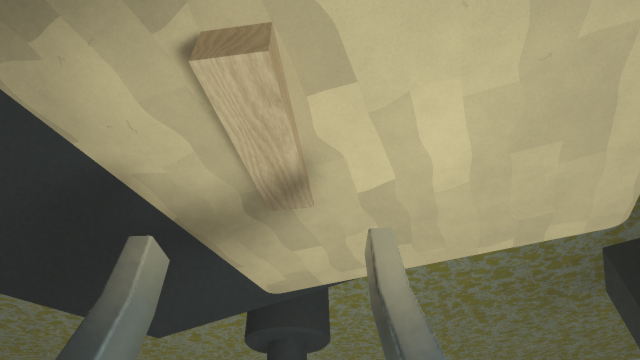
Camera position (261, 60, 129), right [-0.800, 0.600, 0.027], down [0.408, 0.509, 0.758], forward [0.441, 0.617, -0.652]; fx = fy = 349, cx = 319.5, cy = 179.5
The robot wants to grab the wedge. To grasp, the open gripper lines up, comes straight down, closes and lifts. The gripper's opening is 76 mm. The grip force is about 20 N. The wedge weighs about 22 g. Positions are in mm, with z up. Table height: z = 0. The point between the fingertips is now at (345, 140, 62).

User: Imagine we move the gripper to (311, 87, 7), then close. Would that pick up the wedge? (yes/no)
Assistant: no

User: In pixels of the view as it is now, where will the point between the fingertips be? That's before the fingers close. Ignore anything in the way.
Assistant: (240, 9)

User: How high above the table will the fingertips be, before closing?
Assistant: 7 mm
